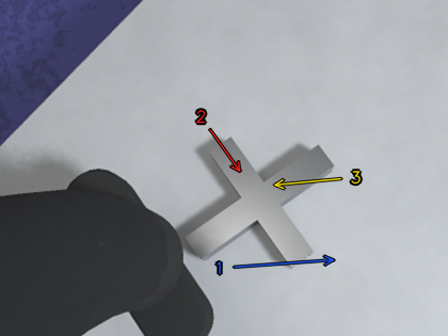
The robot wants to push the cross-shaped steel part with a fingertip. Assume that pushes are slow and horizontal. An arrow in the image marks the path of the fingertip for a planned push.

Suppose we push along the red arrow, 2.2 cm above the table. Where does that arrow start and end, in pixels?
From (210, 129) to (239, 171)

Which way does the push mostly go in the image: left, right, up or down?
down

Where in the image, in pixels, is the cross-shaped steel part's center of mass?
(261, 203)

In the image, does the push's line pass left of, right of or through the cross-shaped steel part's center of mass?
Through it

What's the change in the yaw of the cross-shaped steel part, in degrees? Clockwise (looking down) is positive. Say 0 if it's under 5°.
0
